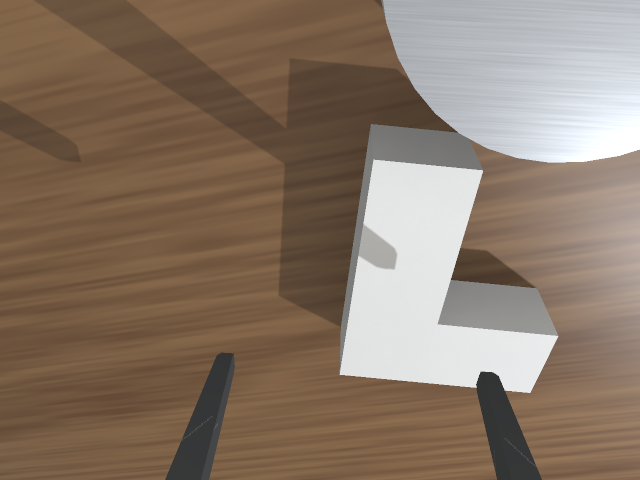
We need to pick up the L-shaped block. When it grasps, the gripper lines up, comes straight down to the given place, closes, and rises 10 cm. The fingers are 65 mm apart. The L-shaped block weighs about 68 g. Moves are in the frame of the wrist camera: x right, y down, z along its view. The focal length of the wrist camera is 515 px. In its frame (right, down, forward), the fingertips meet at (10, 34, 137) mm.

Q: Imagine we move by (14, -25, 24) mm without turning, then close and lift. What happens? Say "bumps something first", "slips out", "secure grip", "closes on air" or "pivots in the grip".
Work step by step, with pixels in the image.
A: Open fingertips: (293, 261) and (500, 276)
Their height above the table: 13 mm
Way in: clear.
The fingers overlap it by 10 mm from their tips.
Width at the pads: 27 mm
Once gripped, the pads press on it head-on.
Weight: about 68 g
Center of mass: (425, 288), 13 mm horizontally from the middle of where it's gripped
The pads can hold that.
Answer: secure grip

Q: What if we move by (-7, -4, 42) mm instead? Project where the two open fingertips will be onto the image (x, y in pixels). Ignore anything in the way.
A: (232, 320) and (419, 334)

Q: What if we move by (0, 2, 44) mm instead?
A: (255, 336) and (439, 349)
